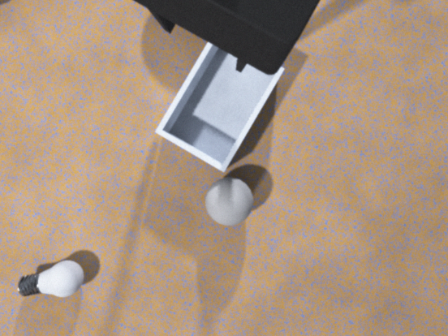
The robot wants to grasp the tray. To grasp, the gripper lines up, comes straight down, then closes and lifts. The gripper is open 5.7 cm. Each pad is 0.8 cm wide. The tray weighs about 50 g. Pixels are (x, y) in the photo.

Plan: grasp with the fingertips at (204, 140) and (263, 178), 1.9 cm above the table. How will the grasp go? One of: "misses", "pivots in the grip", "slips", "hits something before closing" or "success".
success
